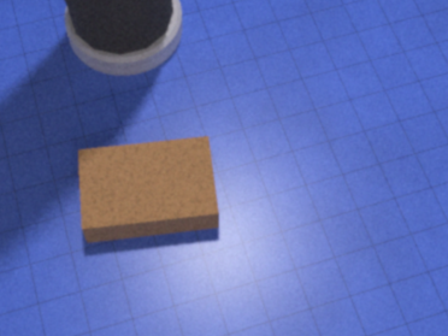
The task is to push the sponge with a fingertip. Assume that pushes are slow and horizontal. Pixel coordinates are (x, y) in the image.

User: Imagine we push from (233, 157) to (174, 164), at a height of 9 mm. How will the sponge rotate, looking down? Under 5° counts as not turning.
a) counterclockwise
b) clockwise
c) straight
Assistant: a
